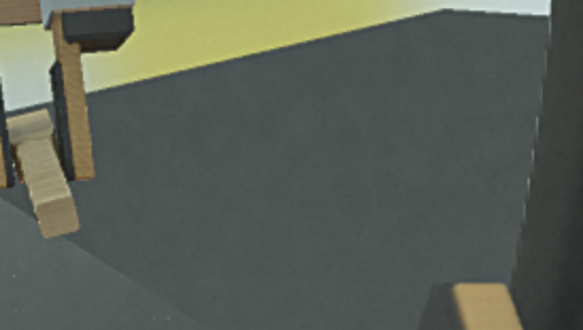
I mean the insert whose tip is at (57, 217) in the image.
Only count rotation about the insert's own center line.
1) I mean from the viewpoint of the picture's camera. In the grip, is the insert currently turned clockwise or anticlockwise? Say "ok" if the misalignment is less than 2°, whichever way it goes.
Anticlockwise
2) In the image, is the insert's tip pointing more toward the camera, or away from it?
Toward
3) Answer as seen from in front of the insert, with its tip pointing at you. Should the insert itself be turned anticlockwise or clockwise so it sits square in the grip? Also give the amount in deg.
Clockwise, 8.8°
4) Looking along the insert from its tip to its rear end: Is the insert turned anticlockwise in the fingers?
Yes
